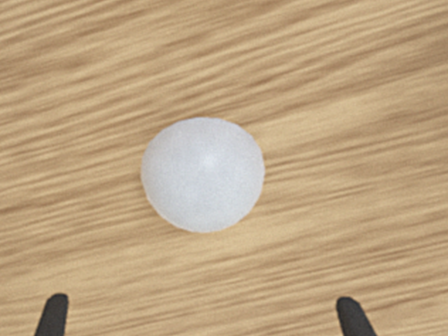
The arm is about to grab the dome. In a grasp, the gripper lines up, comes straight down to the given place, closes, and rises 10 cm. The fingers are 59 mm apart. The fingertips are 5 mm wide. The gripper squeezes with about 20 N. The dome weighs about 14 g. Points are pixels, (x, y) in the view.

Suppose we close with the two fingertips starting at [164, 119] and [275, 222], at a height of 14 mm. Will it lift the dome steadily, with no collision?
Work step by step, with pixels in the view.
Way in: clear.
The fingers overlap it by 7 mm from their tips.
They meet a corner or a slope.
That's too steep for friction to hold.
Answer: No
